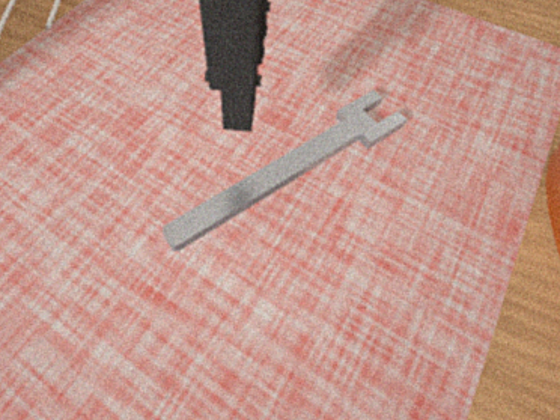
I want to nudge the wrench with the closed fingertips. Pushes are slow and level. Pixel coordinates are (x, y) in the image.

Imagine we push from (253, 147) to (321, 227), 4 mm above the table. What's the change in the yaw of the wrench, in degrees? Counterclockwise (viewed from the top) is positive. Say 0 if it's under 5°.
40
